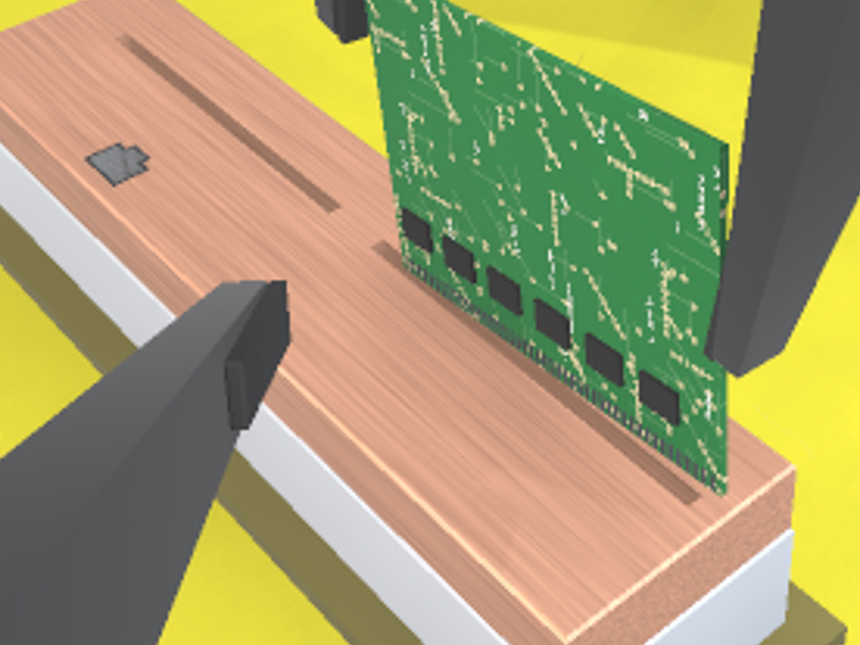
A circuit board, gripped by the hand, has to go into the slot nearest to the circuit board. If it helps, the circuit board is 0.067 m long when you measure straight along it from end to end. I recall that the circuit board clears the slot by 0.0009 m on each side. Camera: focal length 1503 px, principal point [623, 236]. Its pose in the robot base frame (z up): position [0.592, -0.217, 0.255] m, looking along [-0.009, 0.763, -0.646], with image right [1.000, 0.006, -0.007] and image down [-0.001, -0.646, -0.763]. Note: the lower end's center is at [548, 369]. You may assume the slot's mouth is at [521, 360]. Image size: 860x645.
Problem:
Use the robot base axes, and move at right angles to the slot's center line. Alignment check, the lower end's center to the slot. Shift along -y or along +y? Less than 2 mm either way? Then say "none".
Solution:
+y
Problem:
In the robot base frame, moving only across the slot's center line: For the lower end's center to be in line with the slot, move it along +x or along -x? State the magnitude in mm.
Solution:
5.7 mm -x
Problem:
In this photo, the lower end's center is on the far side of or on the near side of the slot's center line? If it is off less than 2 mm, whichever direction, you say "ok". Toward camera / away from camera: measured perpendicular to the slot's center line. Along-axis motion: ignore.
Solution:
near side
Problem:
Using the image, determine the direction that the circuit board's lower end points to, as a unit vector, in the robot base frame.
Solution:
[0.03, -0.11, -0.99]
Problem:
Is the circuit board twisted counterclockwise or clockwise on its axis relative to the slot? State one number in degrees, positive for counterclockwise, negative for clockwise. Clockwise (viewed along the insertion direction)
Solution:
-1.1
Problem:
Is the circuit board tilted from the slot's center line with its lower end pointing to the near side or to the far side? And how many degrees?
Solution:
6.5° to the near side
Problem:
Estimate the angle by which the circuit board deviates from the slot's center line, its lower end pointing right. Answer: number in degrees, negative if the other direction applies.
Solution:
+1.1
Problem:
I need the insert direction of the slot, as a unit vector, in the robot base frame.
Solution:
[0.00, 0.00, -1.00]
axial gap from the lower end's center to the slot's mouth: 4.9 mm
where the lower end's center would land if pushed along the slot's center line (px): [549, 387]
